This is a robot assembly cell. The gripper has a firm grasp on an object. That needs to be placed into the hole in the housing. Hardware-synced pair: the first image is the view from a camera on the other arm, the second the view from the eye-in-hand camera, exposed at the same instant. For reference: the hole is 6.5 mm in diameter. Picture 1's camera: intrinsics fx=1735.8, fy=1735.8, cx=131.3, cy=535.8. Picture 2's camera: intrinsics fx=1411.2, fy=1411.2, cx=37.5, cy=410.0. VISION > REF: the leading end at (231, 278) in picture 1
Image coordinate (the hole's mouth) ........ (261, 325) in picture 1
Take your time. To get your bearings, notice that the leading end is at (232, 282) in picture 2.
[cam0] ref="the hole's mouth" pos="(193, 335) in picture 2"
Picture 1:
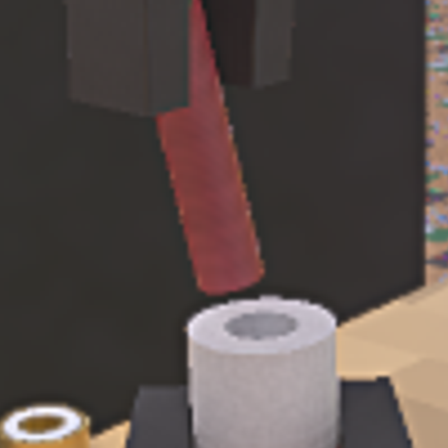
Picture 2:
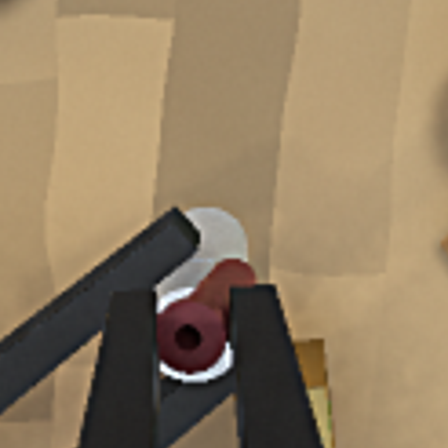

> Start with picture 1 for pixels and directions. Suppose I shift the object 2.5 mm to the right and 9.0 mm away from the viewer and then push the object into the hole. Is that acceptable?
No. That move goes the wrong way. Tilt the object's tail end 10 deg to the right and 2 deg away from the viewer, pivoting on its leading end. Move the object 2.5 mm to the right and 9.0 mm toward the viewer. Then slide it straight in.
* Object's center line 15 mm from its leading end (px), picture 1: (193, 123)
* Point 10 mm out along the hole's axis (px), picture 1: (257, 215)
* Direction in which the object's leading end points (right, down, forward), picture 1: [0.25, 0.84, 0.48]
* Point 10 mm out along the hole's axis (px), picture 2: (189, 364)
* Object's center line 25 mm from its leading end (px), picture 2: (194, 330)
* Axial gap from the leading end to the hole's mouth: 1.2 mm
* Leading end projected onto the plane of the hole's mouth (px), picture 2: (233, 278)
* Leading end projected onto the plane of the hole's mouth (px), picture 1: (231, 291)
